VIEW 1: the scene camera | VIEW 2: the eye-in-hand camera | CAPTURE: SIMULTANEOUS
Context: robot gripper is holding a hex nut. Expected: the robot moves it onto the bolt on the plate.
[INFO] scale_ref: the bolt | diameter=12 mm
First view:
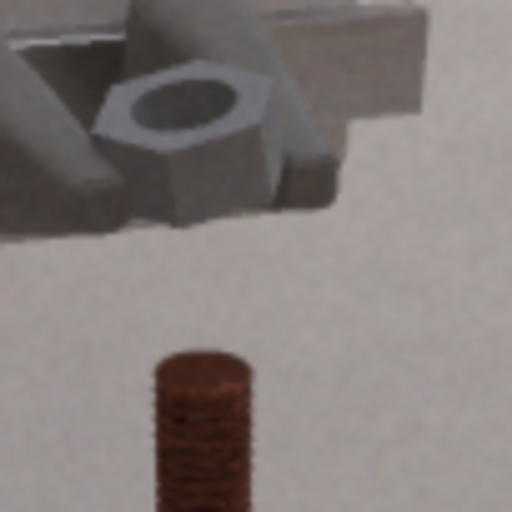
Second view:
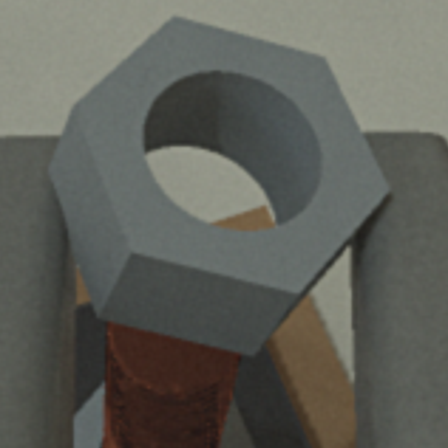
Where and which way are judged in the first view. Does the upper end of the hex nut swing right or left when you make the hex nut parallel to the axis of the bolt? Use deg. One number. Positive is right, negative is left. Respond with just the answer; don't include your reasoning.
9

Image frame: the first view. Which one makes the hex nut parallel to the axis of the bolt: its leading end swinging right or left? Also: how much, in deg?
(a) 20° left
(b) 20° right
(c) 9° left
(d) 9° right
c

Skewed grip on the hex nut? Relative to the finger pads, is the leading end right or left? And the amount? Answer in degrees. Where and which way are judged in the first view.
Right, 16°

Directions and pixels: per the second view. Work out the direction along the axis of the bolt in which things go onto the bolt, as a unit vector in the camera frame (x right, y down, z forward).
[-0.06, 0.49, 0.87]

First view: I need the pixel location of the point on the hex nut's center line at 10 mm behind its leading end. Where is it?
(184, 106)

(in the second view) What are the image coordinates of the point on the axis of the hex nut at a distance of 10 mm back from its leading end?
(232, 150)

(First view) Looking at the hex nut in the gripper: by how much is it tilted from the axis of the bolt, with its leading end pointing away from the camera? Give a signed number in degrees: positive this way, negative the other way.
8

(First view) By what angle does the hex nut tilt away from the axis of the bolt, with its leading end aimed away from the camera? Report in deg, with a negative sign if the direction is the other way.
8

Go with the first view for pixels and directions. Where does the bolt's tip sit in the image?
(203, 368)

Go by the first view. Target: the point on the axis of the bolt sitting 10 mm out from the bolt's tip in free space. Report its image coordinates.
(203, 290)

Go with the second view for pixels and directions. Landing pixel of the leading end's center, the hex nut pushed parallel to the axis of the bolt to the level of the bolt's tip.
(177, 340)

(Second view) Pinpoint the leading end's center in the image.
(193, 220)

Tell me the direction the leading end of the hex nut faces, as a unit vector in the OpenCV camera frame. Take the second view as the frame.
[-0.26, 0.52, 0.81]

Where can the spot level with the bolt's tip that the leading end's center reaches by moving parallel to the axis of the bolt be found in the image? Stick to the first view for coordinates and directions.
(198, 365)

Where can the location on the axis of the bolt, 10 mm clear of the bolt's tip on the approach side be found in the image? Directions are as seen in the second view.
(182, 280)

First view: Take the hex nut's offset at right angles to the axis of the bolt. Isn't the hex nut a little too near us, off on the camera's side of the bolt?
No

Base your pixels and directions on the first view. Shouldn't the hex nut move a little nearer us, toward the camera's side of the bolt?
Yes

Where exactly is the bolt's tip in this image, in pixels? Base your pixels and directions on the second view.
(176, 327)

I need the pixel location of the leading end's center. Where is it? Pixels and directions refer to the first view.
(198, 182)
